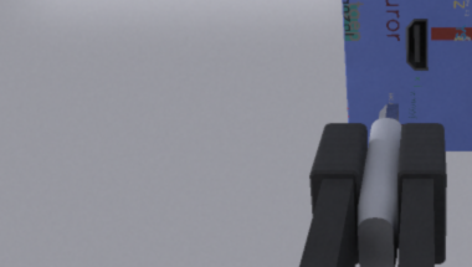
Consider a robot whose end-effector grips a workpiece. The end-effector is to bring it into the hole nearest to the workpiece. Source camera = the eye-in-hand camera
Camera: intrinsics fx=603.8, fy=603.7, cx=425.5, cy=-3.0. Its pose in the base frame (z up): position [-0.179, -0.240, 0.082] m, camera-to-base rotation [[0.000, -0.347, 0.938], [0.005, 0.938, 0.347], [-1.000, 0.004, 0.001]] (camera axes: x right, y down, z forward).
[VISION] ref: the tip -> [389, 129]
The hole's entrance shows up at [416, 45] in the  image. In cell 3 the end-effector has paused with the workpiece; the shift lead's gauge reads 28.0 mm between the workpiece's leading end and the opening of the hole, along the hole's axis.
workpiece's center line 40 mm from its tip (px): [376, 244]
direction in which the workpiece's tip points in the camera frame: [0.00, -0.32, 0.95]
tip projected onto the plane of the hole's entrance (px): [395, 78]
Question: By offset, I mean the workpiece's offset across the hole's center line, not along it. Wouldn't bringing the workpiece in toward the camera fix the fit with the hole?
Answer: Yes
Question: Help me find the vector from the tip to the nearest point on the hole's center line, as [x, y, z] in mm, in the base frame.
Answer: [0.3, -10.3, -6.4]
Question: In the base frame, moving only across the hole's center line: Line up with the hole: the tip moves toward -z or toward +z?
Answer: -z
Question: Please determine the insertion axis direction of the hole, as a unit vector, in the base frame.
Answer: [1.00, 0.03, 0.00]
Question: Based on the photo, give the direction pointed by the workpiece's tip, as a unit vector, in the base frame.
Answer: [1.00, 0.03, 0.00]
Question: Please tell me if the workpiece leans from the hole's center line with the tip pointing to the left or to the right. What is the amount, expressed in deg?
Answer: 0 degrees
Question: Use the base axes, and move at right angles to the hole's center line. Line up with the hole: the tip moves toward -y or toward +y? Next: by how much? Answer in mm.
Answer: -y, 10.3 mm
